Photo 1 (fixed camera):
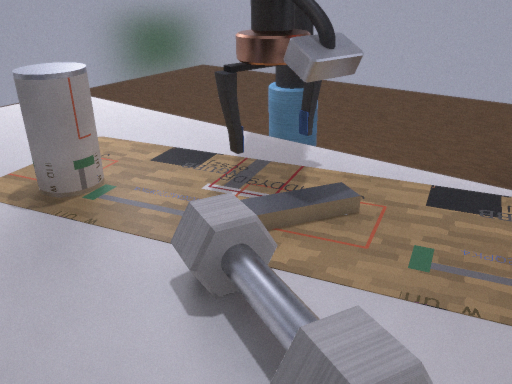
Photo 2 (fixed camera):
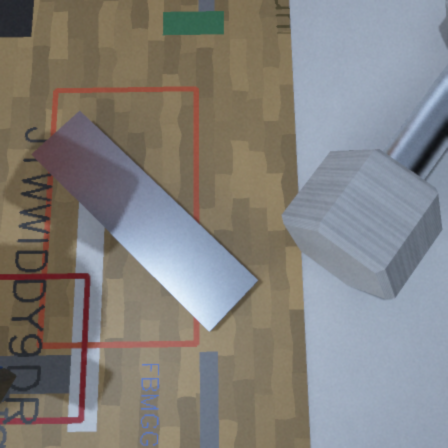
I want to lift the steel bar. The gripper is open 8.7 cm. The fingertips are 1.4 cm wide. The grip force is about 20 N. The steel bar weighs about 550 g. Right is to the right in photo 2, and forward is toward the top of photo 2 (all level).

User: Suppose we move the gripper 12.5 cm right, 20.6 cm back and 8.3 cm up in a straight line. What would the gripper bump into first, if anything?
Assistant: The can
